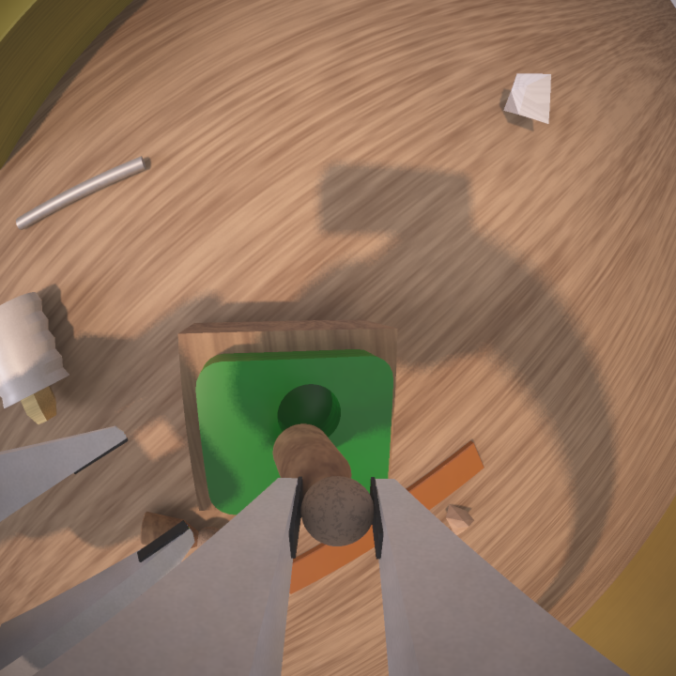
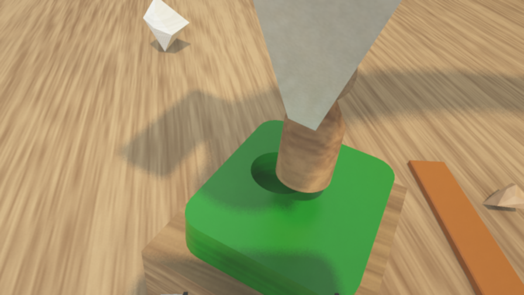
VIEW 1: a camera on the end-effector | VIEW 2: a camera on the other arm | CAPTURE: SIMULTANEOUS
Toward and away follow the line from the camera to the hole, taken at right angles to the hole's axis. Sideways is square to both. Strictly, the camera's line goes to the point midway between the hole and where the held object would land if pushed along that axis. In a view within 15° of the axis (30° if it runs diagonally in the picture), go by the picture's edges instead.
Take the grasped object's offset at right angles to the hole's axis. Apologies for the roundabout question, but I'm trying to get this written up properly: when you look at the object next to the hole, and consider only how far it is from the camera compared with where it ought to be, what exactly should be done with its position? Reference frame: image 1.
Move it closer to the camera
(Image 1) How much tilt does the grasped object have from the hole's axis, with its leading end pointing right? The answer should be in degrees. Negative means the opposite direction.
-4
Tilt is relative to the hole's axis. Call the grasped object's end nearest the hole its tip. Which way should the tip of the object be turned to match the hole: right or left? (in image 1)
Right
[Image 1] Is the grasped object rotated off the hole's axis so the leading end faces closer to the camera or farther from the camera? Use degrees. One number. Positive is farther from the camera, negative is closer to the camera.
1
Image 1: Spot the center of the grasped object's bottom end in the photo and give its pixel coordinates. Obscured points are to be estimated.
(301, 450)
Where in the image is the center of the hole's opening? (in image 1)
(309, 415)
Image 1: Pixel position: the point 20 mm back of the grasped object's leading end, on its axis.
(318, 480)
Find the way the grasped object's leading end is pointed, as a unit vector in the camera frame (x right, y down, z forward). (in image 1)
[-0.31, -0.09, 0.95]
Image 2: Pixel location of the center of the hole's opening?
(280, 171)
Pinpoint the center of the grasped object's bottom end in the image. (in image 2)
(303, 174)
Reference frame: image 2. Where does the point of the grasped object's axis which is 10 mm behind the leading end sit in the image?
(308, 148)
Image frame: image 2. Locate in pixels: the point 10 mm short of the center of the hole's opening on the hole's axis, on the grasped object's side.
(284, 149)
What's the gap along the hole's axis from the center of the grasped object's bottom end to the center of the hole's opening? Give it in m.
0.0069 m
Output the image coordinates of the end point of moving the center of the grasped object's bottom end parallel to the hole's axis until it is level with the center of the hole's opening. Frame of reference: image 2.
(299, 189)
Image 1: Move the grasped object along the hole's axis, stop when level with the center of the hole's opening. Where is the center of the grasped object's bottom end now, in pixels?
(297, 441)
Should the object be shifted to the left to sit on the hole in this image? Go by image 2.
Yes
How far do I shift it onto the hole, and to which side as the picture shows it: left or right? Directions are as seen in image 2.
7.4 mm to the left
